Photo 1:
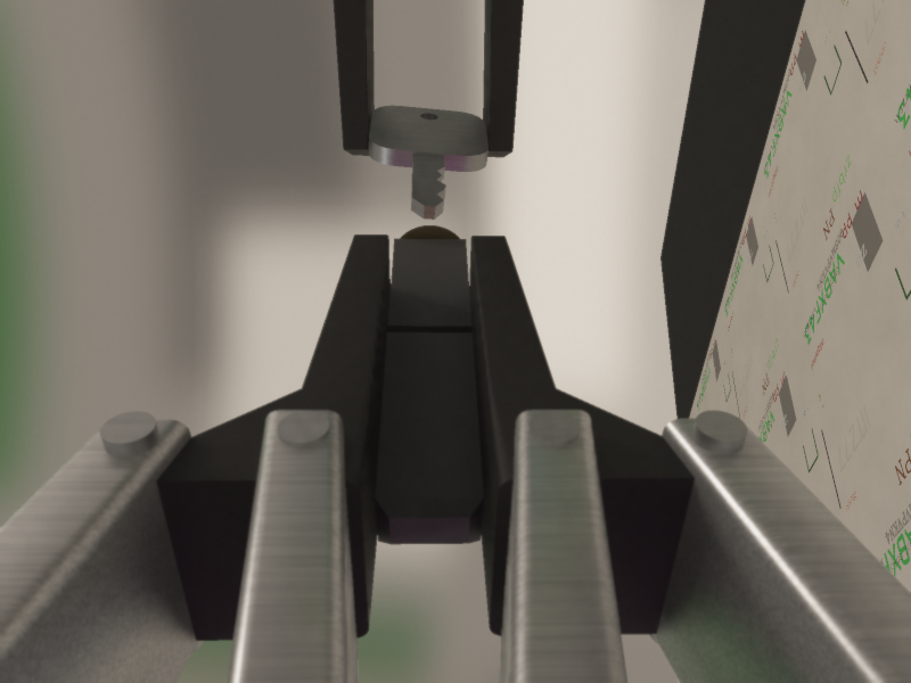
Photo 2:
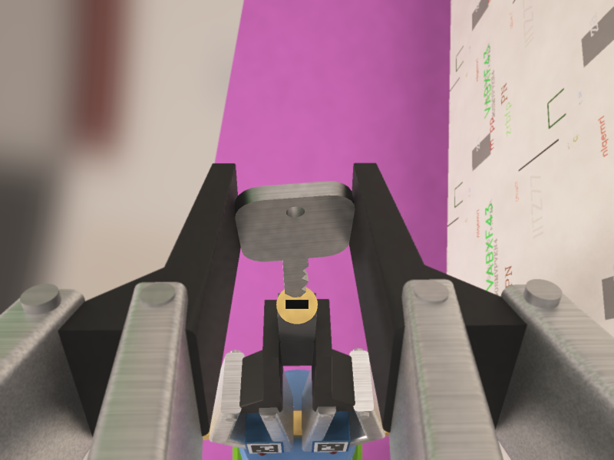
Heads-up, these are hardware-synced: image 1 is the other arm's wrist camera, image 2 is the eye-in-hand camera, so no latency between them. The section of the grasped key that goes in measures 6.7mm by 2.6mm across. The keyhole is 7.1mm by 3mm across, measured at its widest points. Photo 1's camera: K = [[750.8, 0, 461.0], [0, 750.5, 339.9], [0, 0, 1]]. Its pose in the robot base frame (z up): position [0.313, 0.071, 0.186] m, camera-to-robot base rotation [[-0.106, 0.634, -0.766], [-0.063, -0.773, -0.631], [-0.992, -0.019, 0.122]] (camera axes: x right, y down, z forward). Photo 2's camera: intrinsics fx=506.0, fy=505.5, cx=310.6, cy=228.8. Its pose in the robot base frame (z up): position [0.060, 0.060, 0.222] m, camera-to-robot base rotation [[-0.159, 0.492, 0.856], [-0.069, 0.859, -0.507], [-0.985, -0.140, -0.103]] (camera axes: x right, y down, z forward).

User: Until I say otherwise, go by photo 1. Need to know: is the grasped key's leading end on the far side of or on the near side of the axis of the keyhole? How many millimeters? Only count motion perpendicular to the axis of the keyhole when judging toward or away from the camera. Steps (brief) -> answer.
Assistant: Photo 1: tip at (429,212), keyhole at (430,257)
Photo 2: tip at (296,293), keyhole at (297,304)
Let g be the gap along the axis, d the offset away from photo 1's camera, and s the offset to the right in photo 1
s ≈ -0.2 mm
In photo 1 it looks 8.2 mm out along the axis: 0.54 g - 0.84 d = 8.2
In photo 2 it looks 3.2 mm out along the axis: 0.37 g + 0.93 d + 0.01 s = 3.2
Solving: g = 12.7 mm, d = -1.6 mm
Answer: near side, 1.6 mm
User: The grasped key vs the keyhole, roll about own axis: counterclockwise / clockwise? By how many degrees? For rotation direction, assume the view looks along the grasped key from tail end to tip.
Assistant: counterclockwise, 5°
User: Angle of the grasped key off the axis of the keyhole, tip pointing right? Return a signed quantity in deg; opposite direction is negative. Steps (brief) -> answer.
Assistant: Tip at (429,212)
30 mm back along its center line: (428,147)
If it were straight, that would be at (429,142)
The difference has a component of 0.9 px left
At about 4.67 px/mm, that's 0.9 / 4.67 = 0.2 mm
Its tail end leans asin(0.2 / 30) = 0° that way
Answer: 0
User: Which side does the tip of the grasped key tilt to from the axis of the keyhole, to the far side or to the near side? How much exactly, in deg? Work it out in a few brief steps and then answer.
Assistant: Tip at (429,212)
30 mm back along its center line: (428,147)
If it were straight, that would be at (429,142)
The difference has a component of 4.8 px to the far side
At about 4.38 px/mm, that's 4.8 / 4.38 = 1.1 mm
Its tail end leans asin(1.1 / 30) = 2° that way, so its tip points to the near side
Answer: near side, 2°
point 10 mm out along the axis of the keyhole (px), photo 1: (430,227)
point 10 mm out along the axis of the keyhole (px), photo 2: (297,291)
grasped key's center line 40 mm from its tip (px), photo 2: (294,214)
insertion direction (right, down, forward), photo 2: [-0.02, 0.51, 0.86]
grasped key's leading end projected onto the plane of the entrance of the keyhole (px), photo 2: (296,309)
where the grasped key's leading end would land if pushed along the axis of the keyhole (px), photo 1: (429,249)
